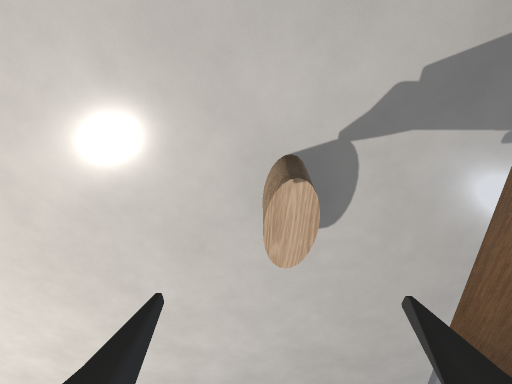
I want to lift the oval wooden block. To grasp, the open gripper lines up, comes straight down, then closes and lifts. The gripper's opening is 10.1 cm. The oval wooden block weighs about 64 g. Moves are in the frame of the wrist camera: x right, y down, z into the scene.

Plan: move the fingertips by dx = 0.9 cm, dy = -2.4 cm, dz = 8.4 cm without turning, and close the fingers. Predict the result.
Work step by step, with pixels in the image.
Open fingertips: (216, 218) and (346, 219)
Their height above the table: 2.8 cm
Way in: clear.
The fingers overlap it by 1.4 cm from their tips.
Width at the pads: 3.9 cm
Once gripped, the pads press on it head-on.
Weight: about 64 g
Center of mass: (287, 211), 0.2 cm horizontally from the middle of where it's gripped
The pads can hold that.
Answer: It's held firmly, and lifts cleanly.

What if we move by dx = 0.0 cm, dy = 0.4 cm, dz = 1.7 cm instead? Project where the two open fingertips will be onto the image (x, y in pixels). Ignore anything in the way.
(176, 289) and (381, 291)

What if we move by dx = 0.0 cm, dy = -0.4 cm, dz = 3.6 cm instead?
(187, 262) and (364, 264)

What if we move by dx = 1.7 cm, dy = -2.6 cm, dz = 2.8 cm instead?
(214, 227) and (403, 228)

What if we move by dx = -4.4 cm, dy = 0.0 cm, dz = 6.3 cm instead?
(134, 256) and (281, 258)

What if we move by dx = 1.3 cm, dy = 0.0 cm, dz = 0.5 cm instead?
(195, 292) and (425, 295)

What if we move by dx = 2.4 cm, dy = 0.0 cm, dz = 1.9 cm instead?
(225, 280) and (427, 282)

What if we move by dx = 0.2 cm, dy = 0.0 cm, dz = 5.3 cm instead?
(198, 260) and (355, 262)

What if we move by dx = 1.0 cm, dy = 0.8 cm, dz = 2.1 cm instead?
(198, 293) and (396, 295)
